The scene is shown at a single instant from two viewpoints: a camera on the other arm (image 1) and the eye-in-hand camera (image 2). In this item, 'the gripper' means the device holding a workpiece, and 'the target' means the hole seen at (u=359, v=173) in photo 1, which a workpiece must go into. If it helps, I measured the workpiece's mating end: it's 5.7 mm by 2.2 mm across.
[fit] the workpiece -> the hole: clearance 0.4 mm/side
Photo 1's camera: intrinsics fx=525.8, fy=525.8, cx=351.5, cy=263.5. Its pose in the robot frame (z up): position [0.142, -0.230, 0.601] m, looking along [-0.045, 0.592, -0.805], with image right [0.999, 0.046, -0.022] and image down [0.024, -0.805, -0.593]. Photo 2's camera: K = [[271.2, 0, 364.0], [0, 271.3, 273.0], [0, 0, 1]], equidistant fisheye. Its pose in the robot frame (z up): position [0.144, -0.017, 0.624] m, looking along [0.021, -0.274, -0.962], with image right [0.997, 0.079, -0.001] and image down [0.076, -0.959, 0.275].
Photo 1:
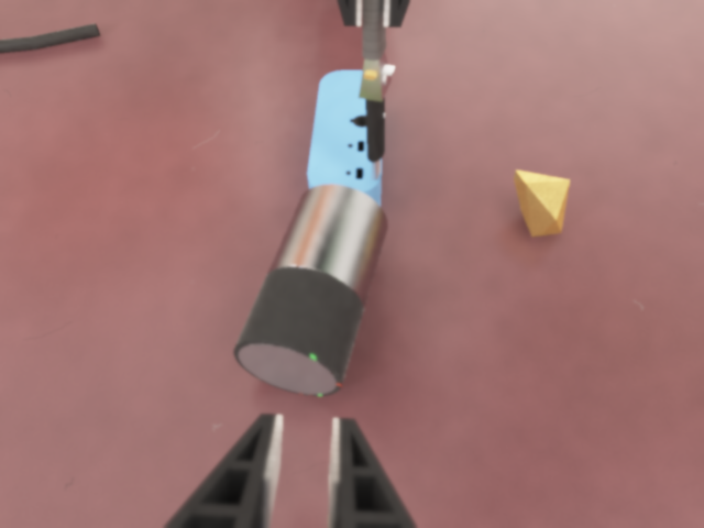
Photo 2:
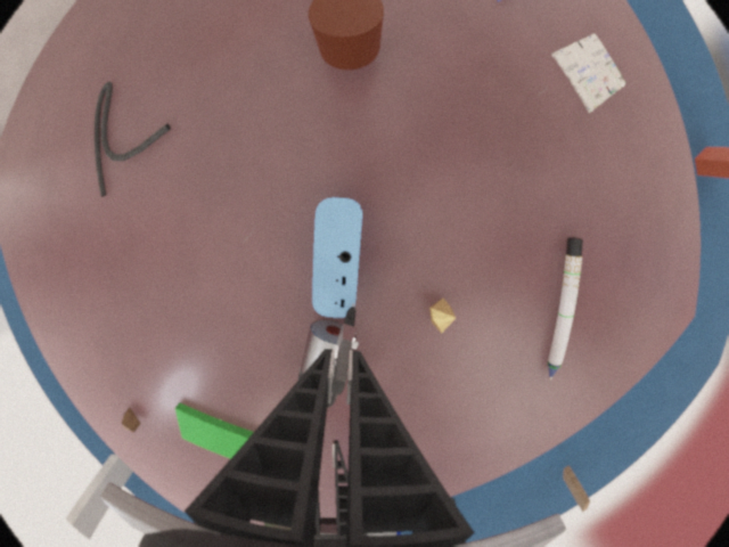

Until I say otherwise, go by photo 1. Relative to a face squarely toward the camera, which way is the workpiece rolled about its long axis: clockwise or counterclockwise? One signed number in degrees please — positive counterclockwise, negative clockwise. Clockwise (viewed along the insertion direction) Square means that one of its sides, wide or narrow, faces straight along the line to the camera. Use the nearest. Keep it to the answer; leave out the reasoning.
-16
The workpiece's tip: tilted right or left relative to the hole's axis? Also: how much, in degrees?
Right, 1 deg
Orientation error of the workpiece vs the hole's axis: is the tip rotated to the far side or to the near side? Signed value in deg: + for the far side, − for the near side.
0
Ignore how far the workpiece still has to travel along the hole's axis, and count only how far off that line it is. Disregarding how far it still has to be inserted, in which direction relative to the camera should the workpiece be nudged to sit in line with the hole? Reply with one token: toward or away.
away
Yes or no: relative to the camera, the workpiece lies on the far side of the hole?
No
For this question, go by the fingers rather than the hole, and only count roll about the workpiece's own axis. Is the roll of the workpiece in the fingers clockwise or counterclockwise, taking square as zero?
Clockwise
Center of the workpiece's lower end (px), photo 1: (376,175)
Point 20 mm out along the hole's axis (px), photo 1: (358,131)
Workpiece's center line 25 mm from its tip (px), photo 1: (375,121)
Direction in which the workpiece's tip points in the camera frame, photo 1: [0.05, 0.59, 0.80]
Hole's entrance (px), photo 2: (342,303)
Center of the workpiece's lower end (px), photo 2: (352,307)
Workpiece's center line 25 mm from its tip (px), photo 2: (349,324)
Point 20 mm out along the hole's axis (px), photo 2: (339,316)
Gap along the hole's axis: 0.8 mm
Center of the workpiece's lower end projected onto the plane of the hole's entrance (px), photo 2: (352,306)
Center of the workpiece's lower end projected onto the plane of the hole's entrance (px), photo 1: (376,176)
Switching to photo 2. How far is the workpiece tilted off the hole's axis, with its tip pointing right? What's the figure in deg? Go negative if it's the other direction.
1
